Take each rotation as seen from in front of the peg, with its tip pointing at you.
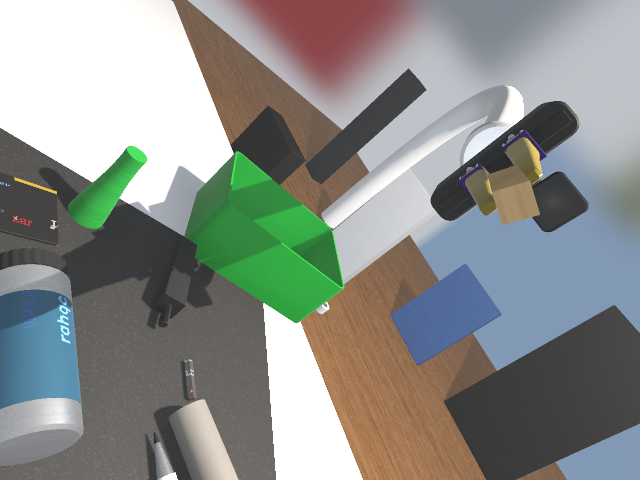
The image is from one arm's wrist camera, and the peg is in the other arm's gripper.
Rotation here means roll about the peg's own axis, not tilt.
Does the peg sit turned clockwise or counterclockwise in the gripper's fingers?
clockwise
